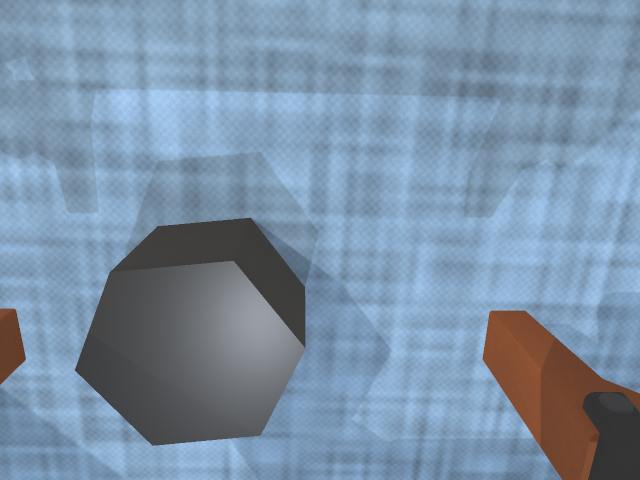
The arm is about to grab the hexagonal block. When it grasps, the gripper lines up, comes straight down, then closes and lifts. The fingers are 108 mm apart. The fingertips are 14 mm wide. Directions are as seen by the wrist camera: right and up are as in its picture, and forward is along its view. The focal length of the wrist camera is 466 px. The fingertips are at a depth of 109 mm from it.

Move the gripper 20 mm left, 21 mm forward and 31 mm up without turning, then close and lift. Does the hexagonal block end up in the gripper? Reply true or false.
false

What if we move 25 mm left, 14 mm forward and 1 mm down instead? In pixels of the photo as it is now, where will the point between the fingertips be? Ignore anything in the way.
(170, 327)
